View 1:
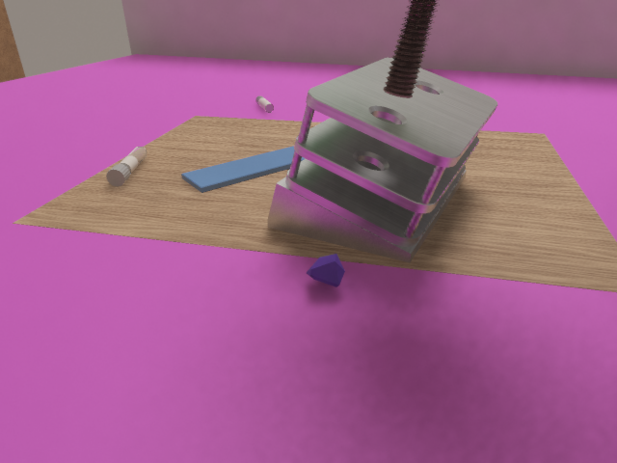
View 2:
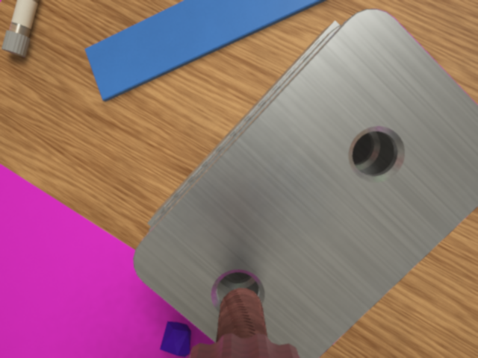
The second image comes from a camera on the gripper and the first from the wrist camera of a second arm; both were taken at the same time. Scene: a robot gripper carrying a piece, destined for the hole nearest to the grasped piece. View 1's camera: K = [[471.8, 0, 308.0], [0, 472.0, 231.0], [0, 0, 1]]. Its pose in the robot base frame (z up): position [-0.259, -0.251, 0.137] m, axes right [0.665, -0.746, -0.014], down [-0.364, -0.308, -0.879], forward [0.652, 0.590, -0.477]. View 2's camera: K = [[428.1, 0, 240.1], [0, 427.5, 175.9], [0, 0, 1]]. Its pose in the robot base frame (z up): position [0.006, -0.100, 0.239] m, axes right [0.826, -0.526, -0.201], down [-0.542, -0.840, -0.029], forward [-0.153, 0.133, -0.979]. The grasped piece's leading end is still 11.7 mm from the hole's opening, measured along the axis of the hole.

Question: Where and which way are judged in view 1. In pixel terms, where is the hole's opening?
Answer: [387, 114]
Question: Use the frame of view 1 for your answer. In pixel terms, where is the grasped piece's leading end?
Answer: [397, 94]
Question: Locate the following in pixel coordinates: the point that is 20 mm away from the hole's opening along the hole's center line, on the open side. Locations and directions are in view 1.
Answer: [401, 78]
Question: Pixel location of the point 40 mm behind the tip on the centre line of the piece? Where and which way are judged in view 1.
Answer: [421, 9]
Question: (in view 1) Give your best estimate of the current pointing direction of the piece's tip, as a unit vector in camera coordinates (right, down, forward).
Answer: [-0.20, 0.87, 0.46]
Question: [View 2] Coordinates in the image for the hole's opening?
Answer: [237, 294]
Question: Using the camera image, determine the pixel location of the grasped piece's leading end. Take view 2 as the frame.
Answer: [241, 308]
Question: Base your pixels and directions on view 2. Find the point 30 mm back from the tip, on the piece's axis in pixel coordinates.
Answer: [242, 341]
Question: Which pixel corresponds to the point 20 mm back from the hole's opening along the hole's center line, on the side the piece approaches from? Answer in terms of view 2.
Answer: [238, 320]
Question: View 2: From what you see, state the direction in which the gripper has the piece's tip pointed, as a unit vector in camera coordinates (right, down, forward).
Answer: [0.00, -0.02, 1.00]
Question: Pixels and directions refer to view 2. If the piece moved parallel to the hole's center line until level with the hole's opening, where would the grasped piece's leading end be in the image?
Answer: [240, 294]
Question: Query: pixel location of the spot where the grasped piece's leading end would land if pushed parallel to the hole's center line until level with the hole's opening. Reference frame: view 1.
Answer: [389, 115]
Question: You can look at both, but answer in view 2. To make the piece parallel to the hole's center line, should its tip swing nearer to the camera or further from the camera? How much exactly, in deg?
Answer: nearer, 8.8°
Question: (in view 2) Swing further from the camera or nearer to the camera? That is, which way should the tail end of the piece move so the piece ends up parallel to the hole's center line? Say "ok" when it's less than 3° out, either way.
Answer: further
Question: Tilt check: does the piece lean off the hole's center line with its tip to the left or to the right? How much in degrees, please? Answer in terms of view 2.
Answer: right, 0.3°
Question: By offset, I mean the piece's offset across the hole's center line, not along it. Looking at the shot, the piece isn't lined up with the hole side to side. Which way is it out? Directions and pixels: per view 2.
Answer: Right
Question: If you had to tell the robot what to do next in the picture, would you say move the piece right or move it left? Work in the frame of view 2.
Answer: I'd say move it left.
